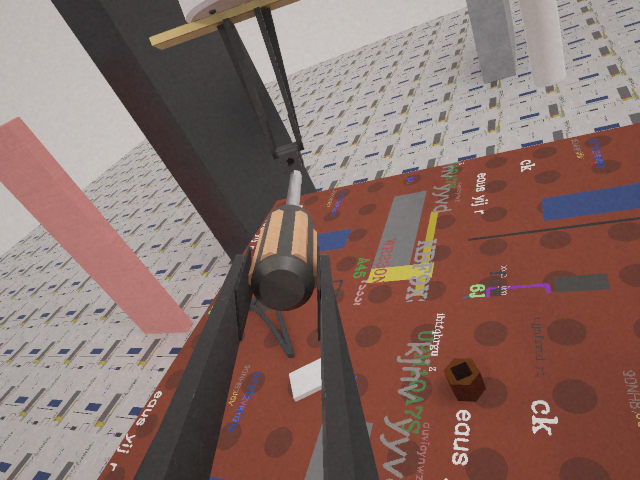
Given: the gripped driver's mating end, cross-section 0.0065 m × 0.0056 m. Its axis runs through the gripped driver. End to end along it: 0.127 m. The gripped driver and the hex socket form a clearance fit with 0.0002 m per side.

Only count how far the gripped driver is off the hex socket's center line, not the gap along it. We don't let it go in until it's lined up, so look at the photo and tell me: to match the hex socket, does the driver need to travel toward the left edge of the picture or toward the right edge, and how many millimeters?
Toward the left edge, 3 mm
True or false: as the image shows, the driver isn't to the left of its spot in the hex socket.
True
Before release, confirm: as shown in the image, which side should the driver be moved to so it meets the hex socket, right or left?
Left
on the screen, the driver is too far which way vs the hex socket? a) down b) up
b
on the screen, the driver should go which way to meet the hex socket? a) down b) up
a
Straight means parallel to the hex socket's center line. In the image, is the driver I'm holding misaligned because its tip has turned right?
Yes
